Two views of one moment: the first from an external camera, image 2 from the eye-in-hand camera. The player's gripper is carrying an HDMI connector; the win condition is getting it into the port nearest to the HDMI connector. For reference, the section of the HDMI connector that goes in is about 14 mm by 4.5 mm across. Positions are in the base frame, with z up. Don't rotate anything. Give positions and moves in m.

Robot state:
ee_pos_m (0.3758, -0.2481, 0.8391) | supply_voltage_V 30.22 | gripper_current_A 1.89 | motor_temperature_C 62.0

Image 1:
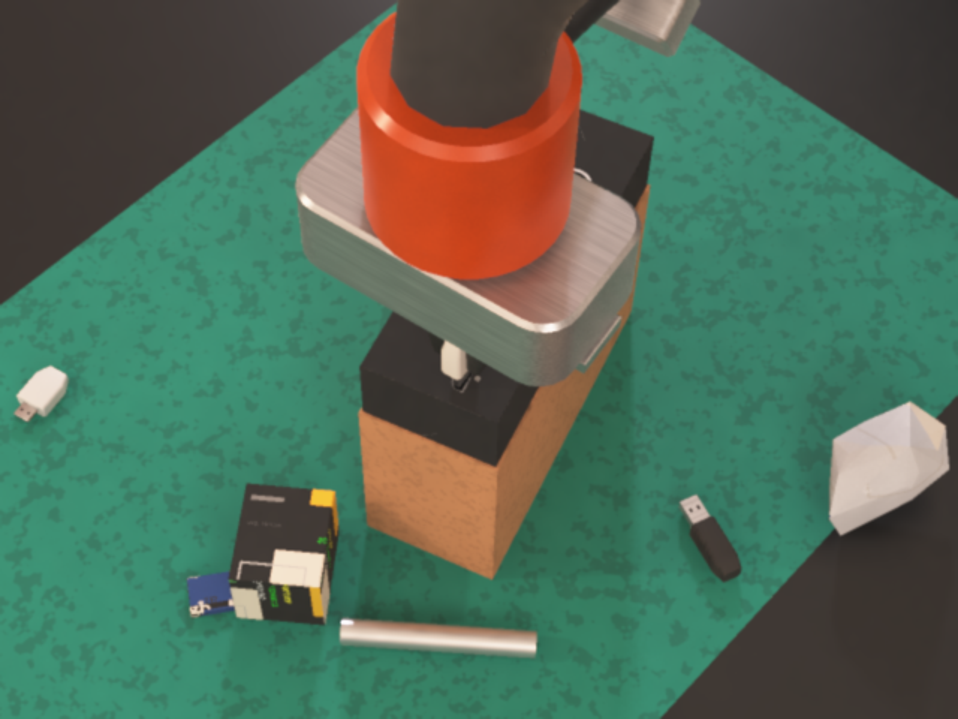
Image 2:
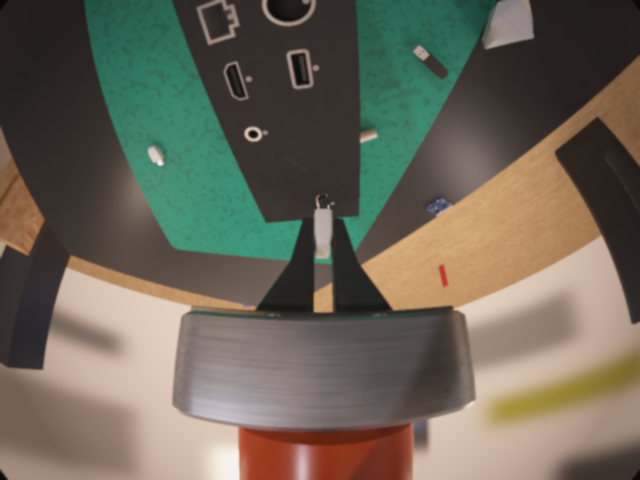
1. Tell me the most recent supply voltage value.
30.22 V
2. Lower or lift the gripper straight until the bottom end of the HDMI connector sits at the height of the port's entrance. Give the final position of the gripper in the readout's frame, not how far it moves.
(0.3758, -0.2481, 0.8376)
